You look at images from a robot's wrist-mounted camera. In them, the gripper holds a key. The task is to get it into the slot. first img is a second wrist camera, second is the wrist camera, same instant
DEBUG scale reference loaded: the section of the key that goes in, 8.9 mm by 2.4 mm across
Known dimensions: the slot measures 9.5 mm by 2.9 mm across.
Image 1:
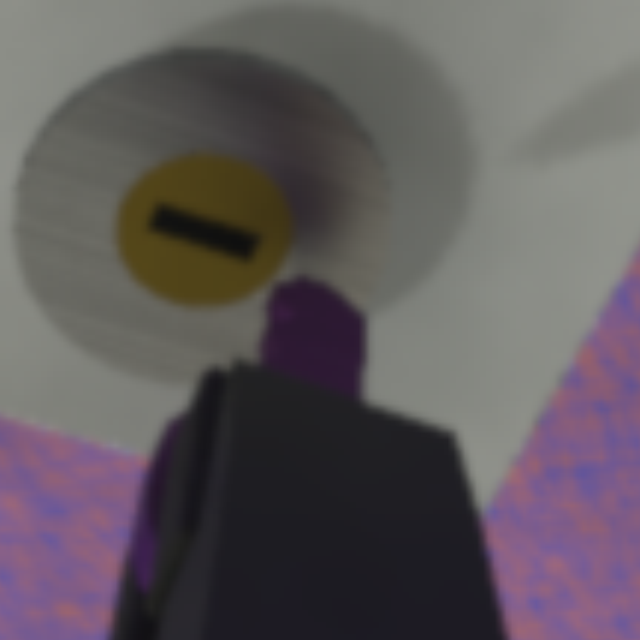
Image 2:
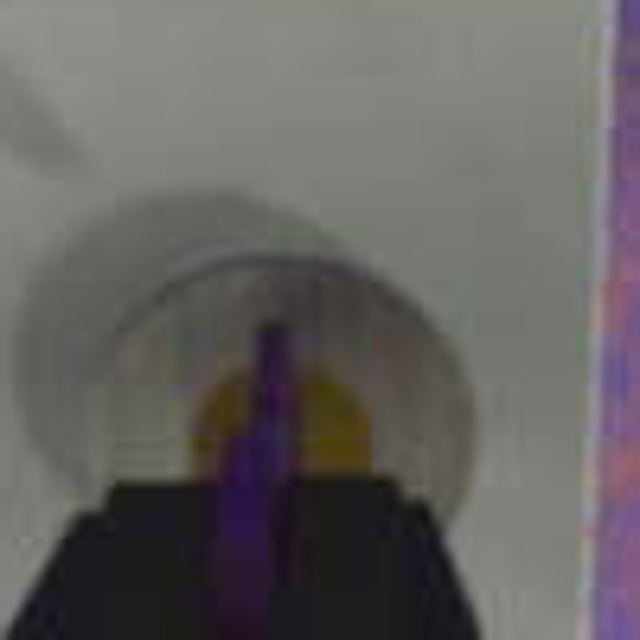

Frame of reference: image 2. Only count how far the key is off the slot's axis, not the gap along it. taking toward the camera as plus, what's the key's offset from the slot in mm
+9.6 mm
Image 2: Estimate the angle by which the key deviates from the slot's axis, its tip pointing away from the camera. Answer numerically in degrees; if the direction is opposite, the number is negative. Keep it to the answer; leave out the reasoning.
-6
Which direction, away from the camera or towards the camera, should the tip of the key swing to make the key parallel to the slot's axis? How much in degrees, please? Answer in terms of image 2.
6° away
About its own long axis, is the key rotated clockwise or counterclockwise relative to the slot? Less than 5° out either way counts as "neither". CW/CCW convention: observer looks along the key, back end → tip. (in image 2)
neither
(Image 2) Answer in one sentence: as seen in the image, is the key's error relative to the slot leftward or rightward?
Its error is leftward.
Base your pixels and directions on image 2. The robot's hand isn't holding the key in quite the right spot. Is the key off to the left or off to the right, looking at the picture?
It's off to the left.
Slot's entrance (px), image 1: [204, 232]
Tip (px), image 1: [312, 291]
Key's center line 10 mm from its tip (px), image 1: [307, 356]
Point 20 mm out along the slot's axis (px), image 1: [209, 370]
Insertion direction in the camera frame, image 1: [-0.11, -0.52, 0.85]
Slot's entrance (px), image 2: [282, 446]
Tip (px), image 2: [279, 355]
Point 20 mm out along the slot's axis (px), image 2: [270, 569]
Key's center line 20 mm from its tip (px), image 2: [267, 500]
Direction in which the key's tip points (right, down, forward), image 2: [0.00, -0.49, 0.87]
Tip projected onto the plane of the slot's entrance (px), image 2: [281, 336]
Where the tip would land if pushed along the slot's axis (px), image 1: [309, 268]
